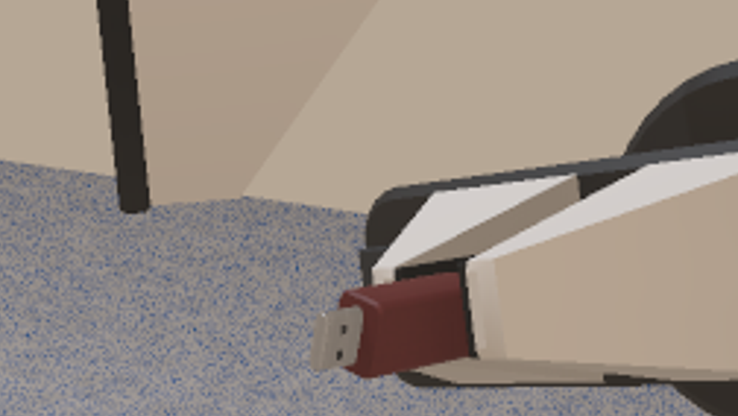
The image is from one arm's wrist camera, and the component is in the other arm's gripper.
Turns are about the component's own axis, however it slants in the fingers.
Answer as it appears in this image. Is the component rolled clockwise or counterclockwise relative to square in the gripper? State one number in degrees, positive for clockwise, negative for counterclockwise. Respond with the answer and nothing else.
+23
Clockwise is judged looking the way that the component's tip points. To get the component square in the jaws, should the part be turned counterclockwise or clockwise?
Clockwise
